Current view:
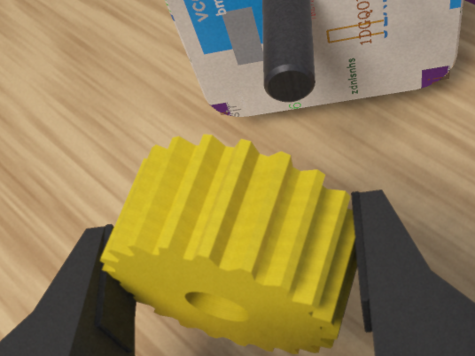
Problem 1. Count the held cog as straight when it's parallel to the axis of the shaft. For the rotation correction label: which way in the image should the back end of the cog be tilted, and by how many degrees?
Right, 18°
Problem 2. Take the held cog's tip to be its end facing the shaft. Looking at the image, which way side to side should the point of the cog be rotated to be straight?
Left
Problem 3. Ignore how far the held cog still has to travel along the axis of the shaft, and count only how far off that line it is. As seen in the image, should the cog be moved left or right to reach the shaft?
Right
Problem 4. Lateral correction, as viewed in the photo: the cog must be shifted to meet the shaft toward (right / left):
Right
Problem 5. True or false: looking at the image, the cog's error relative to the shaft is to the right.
False
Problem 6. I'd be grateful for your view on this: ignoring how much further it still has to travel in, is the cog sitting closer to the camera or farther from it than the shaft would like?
farther
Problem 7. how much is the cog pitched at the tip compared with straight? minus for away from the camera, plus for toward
+4°
